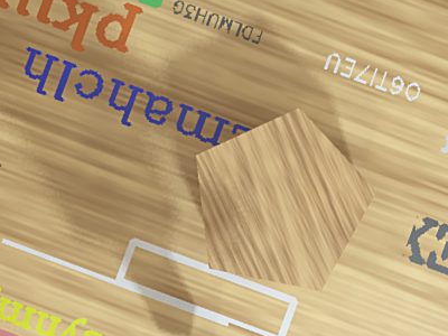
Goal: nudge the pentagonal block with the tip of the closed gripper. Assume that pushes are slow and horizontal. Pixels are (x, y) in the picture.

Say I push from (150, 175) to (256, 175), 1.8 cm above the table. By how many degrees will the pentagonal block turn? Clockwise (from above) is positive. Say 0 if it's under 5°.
22
